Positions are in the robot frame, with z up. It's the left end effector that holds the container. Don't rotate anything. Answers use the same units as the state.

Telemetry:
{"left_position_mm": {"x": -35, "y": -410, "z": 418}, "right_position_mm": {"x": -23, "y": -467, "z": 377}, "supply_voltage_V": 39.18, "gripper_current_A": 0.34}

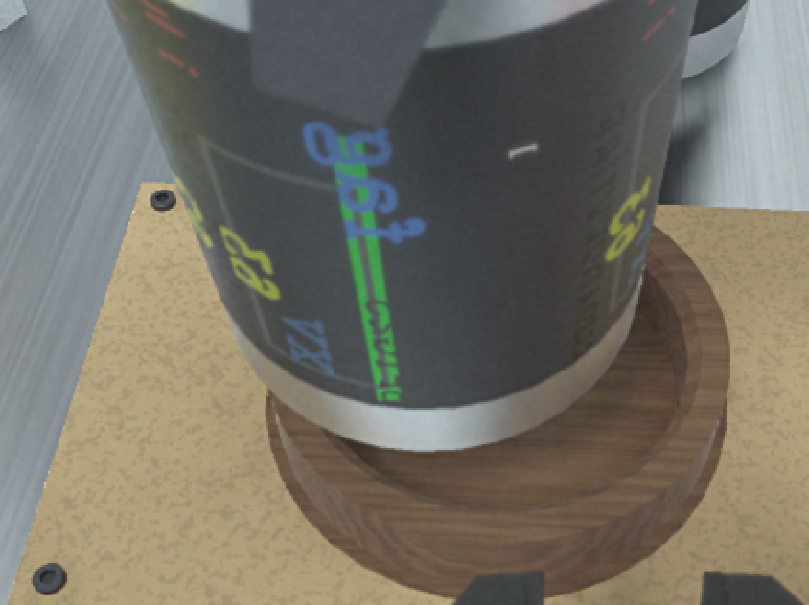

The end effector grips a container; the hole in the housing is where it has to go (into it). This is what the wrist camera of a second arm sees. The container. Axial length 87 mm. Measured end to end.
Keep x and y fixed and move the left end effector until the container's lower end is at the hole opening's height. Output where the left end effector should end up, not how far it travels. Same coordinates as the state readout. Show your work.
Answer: Now at {"x": -35, "y": -410, "z": 418}
Move by {"x": 0, "y": 0, "z": -18}
x: -35 + 0 = -35
y: -410 + 0 = -410
z: 418 - 18 = 400
So: {"x": -35, "y": -410, "z": 400}
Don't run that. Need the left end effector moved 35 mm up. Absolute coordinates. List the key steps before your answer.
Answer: Now at {"x": -35, "y": -410, "z": 418}
Move by {"x": 0, "y": 0, "z": 35}
x: -35 + 0 = -35
y: -410 + 0 = -410
z: 418 + 35 = 453
So: {"x": -35, "y": -410, "z": 453}
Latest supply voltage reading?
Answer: 39.18 V
